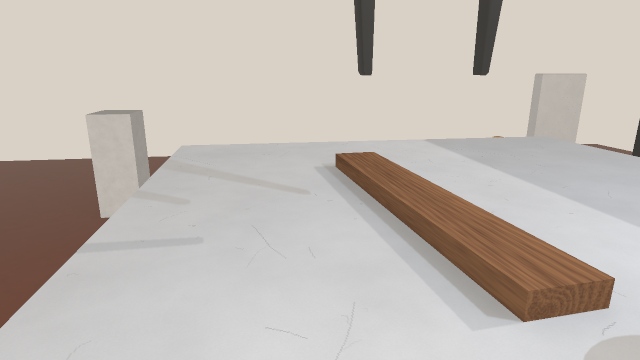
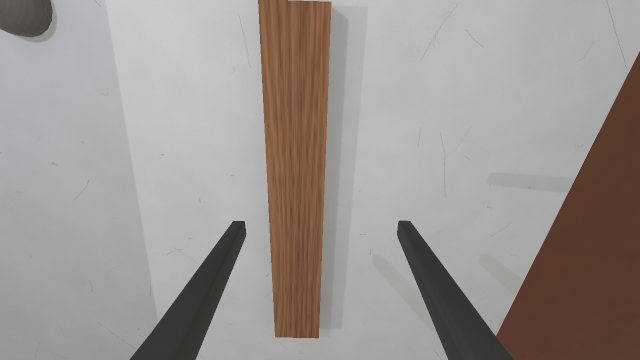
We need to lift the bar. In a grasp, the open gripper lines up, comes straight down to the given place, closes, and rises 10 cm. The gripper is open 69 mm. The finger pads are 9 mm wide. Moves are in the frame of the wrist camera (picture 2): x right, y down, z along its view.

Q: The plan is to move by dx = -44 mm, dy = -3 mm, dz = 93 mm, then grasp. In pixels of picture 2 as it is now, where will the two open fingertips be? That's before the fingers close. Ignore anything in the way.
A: (220, 204) and (308, 204)

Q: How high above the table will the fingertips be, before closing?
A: 9 mm

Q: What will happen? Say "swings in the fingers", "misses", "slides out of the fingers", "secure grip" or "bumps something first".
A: bumps something first
